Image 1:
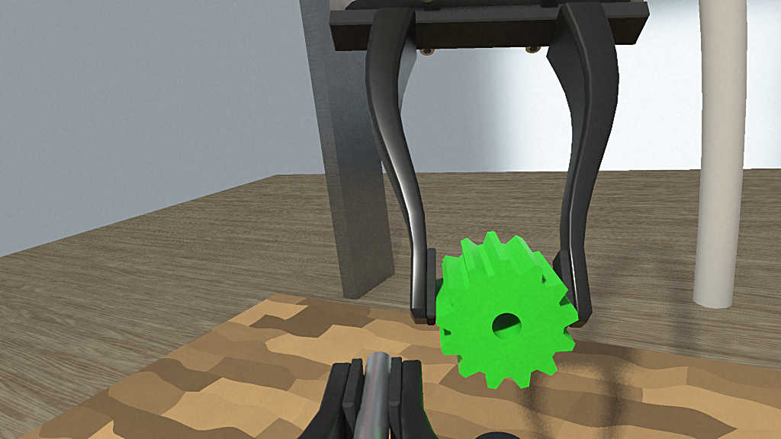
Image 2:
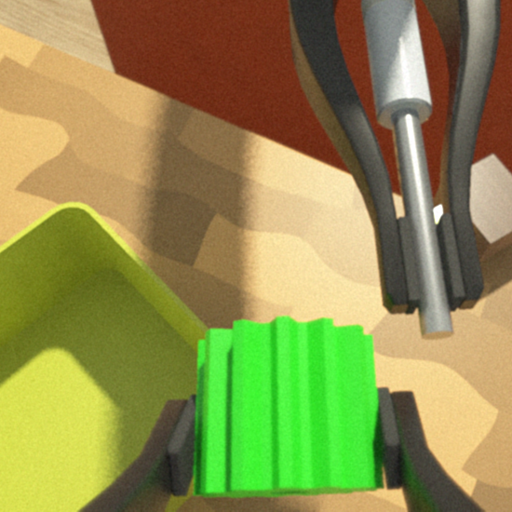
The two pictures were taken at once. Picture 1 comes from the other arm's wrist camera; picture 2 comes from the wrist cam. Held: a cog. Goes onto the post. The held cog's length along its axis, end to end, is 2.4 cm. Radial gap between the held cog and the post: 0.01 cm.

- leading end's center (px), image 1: (506, 326)
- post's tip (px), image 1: (379, 364)
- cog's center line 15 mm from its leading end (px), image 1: (497, 300)
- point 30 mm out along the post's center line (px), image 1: (385, 310)
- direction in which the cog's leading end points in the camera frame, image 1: [-0.08, 0.22, -0.97]
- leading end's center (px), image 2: (286, 341)
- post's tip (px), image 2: (437, 335)
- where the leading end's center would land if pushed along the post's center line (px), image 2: (285, 335)
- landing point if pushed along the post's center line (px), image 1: (507, 328)
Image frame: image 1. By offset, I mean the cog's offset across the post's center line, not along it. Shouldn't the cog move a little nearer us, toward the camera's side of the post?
No
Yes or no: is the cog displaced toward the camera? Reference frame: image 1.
Yes
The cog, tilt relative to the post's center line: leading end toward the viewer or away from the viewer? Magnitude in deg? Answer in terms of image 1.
0°
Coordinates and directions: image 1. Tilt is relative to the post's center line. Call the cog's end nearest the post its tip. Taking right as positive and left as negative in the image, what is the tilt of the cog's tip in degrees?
-2°
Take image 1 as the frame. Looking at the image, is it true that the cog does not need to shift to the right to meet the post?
Yes
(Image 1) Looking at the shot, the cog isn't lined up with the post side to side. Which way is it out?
Right
